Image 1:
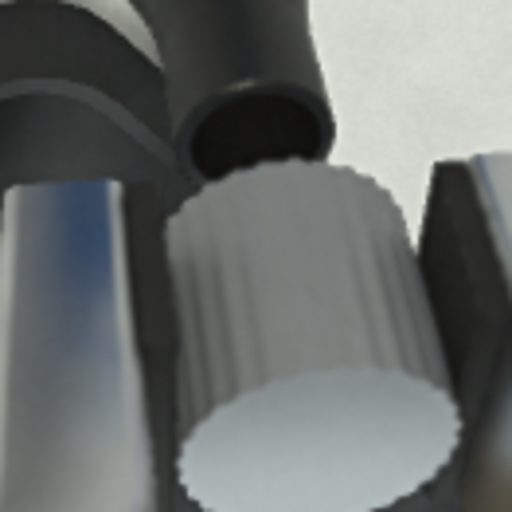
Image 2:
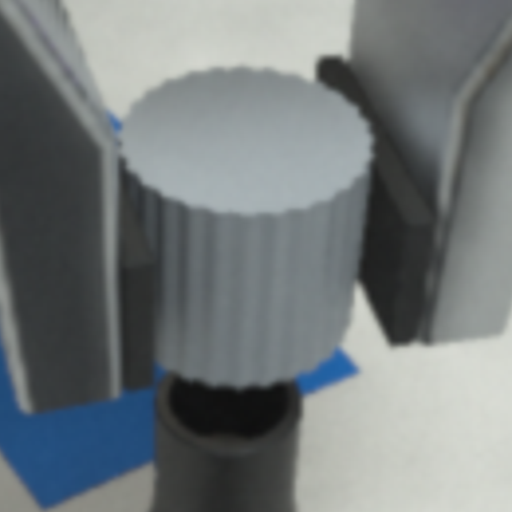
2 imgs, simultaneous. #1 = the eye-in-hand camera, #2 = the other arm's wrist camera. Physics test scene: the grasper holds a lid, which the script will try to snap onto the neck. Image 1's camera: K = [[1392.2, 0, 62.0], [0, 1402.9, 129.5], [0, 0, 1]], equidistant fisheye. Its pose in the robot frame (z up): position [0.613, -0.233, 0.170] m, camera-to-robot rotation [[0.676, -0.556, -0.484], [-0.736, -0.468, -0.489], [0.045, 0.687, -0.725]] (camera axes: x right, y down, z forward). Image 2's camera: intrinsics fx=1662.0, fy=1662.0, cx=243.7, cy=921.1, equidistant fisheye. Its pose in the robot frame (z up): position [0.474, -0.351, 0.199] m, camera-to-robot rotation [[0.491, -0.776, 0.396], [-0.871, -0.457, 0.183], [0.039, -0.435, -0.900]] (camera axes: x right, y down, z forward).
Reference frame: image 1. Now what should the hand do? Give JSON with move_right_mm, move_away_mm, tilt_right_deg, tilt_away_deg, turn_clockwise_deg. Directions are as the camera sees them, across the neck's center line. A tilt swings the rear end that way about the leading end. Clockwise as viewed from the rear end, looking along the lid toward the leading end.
{"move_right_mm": -0.2, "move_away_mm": -0.2, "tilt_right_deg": 0, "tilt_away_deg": 0, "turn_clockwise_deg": 0}
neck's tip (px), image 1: [256, 144]
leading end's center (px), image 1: [281, 251]
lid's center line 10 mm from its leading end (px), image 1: [301, 355]
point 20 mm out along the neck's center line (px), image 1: [294, 335]
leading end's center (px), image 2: [236, 305]
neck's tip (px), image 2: [229, 398]
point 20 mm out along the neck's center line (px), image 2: [236, 232]
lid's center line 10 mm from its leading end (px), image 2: [241, 217]
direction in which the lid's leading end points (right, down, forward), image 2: [-0.04, 0.44, 0.90]
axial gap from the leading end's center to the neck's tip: 11.7 mm
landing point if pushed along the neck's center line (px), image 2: [232, 398]
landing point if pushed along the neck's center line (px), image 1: [259, 145]
